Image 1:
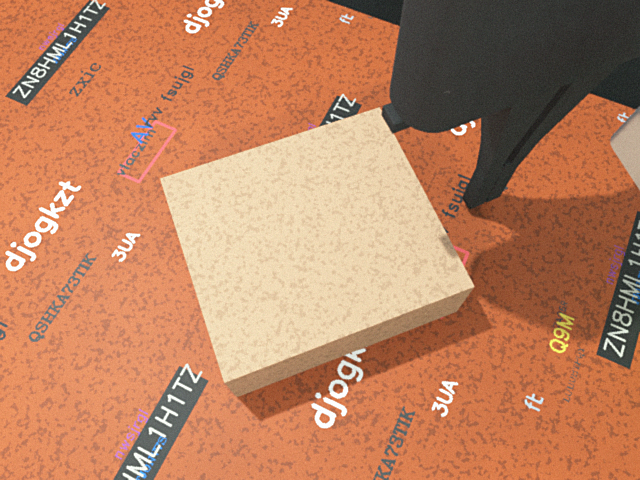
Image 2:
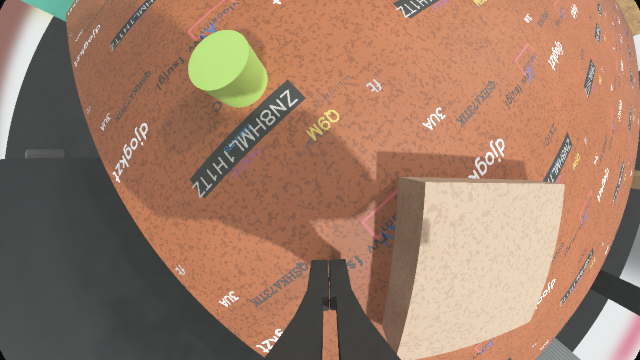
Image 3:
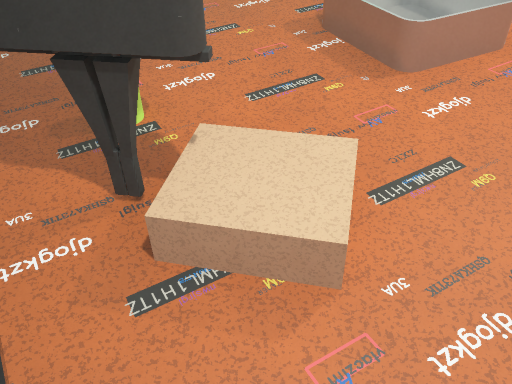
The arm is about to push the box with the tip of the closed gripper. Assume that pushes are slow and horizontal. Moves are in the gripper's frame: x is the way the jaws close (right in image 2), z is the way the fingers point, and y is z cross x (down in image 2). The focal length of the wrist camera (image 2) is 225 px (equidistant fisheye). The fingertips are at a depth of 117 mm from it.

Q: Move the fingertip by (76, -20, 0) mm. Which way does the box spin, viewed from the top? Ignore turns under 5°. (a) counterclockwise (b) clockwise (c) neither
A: b

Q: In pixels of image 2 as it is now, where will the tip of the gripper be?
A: (456, 222)

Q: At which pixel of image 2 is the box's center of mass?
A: (483, 264)

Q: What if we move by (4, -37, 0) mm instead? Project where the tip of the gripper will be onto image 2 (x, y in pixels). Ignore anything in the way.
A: (334, 198)

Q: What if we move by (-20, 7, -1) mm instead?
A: (293, 278)
